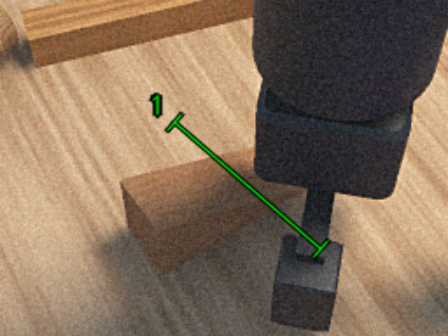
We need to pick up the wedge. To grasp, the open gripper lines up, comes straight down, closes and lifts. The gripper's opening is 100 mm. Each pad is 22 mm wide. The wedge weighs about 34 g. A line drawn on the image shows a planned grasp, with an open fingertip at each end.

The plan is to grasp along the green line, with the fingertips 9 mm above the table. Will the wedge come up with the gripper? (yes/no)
yes
